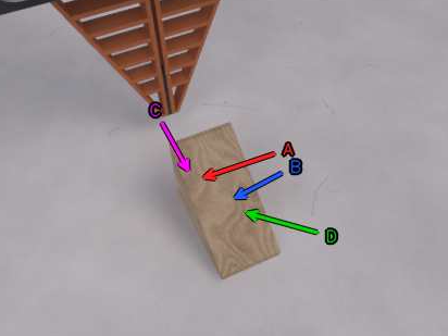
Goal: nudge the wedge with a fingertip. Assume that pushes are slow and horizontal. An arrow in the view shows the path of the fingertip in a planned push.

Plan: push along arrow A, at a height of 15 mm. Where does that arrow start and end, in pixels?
From (273, 153) to (205, 177)

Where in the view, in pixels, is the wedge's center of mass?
(219, 196)

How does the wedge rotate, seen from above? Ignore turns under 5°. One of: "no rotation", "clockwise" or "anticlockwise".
anticlockwise
